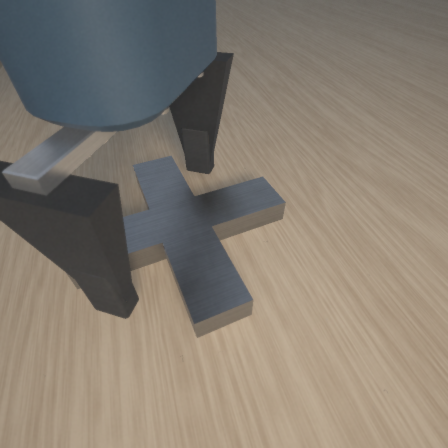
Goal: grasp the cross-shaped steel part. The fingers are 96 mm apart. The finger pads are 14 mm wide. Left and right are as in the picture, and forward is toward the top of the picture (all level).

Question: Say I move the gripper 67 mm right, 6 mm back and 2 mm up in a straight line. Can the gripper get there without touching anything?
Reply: No.
